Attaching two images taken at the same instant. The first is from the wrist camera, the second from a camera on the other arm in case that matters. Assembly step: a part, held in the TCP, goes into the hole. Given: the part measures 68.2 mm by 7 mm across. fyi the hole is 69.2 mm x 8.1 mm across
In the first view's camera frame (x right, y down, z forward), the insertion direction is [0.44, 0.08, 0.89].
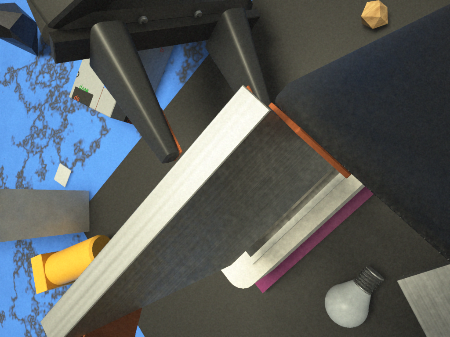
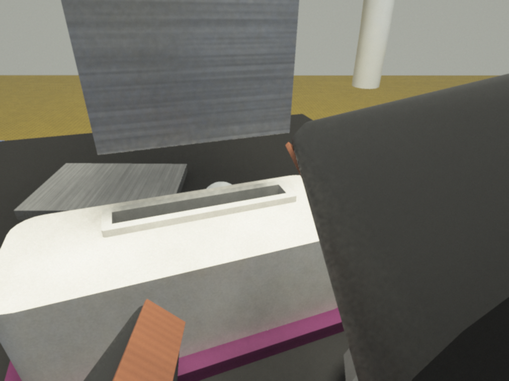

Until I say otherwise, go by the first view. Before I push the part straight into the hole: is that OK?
Yes. It's lined up and straight, so push it straight in.
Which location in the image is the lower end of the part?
(274, 212)
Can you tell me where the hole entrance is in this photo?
(289, 210)
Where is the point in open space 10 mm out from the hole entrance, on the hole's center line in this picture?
(284, 210)
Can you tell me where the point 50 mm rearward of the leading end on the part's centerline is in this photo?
(230, 219)
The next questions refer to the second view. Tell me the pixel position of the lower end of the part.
(200, 139)
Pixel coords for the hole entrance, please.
(204, 202)
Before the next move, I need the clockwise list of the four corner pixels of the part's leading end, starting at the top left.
(98, 147), (281, 127), (289, 132), (97, 155)
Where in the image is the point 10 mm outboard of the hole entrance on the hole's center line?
(202, 180)
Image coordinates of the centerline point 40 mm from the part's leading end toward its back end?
(191, 14)
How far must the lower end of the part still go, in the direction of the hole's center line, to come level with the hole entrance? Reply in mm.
26.6 mm
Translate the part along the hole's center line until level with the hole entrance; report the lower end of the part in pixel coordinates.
(204, 202)
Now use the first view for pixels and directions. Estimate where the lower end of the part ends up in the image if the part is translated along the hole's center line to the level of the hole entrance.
(288, 210)
